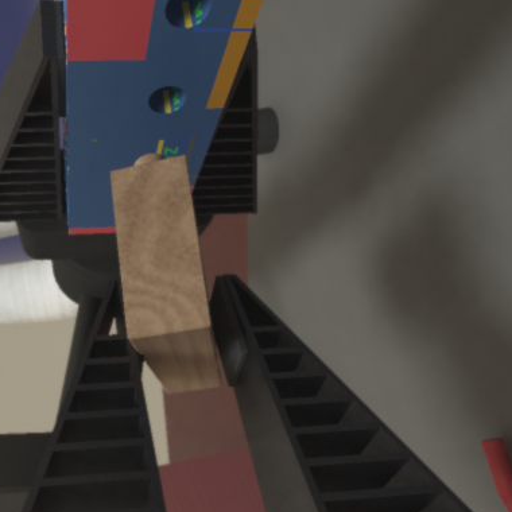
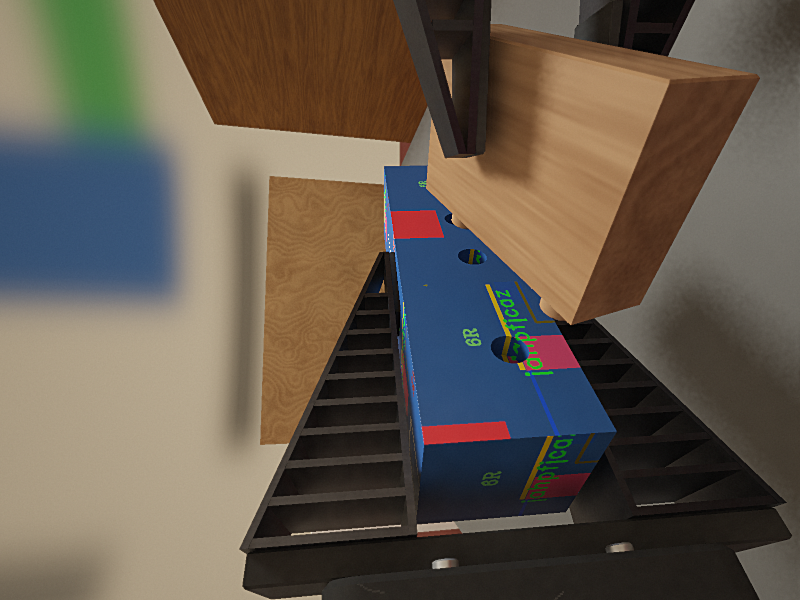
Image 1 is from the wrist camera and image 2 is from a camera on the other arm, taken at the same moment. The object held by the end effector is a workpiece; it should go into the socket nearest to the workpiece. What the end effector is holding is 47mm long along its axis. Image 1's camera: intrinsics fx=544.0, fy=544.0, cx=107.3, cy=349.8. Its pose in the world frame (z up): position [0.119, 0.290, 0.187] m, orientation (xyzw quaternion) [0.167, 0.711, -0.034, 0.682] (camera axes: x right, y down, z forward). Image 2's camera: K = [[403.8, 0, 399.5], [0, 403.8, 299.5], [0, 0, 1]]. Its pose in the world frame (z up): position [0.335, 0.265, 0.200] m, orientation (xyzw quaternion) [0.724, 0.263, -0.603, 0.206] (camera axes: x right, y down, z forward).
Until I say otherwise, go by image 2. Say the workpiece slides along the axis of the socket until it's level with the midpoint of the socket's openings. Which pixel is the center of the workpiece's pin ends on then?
(496, 304)

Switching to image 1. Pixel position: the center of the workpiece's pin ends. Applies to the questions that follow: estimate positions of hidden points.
(162, 205)

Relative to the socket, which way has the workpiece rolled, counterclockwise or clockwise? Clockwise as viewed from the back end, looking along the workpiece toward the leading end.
Counterclockwise

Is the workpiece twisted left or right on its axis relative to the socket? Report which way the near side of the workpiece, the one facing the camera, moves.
Left

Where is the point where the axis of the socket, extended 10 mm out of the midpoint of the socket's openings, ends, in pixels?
(158, 184)

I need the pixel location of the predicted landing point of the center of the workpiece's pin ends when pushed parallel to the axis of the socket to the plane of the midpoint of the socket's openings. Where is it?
(157, 160)

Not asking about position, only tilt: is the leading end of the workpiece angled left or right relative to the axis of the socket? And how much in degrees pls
Left, 1°

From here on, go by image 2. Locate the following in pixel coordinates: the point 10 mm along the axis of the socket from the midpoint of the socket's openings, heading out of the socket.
(494, 267)

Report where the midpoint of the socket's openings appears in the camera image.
(488, 296)

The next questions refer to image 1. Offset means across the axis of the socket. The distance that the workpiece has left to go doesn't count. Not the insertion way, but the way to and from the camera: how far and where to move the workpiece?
3.6 mm closer to the camera

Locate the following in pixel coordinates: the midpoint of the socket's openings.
(154, 153)

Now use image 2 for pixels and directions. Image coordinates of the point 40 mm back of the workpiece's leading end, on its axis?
(546, 87)

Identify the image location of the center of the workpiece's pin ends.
(505, 260)

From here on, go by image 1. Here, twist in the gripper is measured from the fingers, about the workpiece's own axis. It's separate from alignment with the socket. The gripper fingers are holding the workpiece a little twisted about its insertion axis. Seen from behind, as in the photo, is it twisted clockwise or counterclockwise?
Counterclockwise

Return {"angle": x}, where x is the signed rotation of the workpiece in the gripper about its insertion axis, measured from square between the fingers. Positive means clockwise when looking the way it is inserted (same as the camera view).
{"angle": -17}

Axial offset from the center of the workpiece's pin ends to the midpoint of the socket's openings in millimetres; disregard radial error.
14.5 mm

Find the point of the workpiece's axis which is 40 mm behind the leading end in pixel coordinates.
(180, 340)

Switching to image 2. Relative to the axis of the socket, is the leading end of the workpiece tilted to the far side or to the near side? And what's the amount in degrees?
0°
